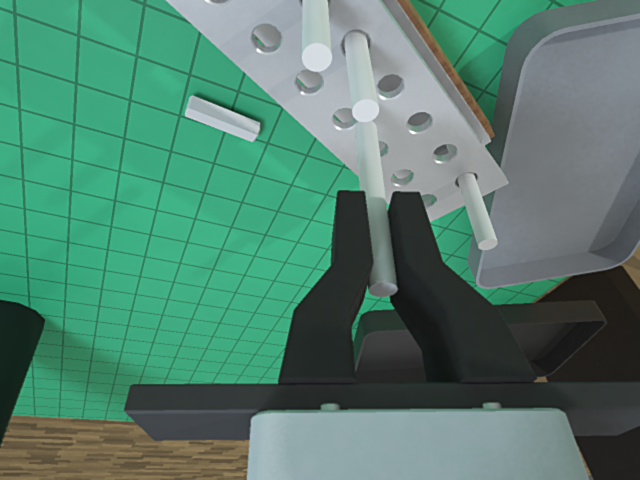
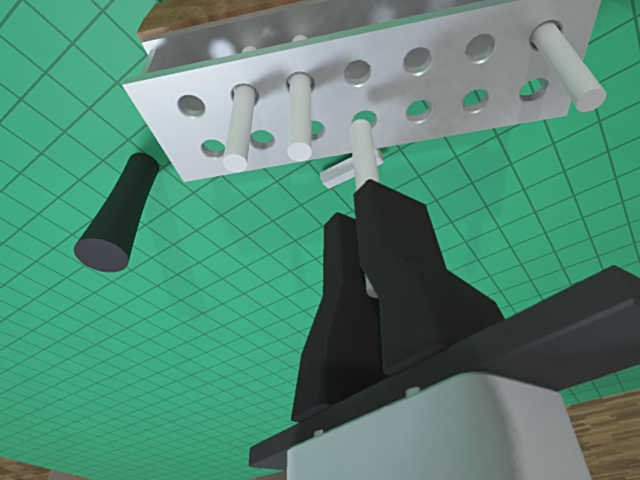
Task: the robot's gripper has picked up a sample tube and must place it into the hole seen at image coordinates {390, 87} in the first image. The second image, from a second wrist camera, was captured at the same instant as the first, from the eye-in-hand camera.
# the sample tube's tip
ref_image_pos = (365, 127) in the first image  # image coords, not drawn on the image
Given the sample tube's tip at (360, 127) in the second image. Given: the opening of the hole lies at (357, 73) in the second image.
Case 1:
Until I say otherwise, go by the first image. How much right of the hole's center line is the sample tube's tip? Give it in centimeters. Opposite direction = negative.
-1.19
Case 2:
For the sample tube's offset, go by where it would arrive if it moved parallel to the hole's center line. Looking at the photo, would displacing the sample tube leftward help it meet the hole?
No
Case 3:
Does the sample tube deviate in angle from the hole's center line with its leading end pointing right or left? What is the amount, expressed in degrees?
1° right
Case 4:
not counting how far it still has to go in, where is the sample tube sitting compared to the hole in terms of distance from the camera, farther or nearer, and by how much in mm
farther, 3.6 mm
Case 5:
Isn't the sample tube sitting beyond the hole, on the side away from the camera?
Yes
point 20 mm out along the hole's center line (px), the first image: (397, 119)
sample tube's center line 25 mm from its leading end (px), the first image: (370, 174)
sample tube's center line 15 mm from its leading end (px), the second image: (363, 154)
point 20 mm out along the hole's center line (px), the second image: (362, 105)
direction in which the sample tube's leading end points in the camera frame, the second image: [-0.03, -0.80, 0.60]
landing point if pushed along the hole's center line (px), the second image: (357, 102)
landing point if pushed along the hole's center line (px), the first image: (362, 102)
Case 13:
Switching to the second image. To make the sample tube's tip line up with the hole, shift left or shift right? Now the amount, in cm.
0.18 cm right
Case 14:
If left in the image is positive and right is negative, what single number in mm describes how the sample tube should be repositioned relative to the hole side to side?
-1.8 mm
